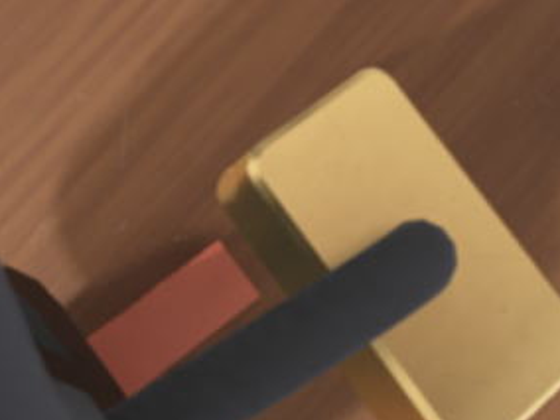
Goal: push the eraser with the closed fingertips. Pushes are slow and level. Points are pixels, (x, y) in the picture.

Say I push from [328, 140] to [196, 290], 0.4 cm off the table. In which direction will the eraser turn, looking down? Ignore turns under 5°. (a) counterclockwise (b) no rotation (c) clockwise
b
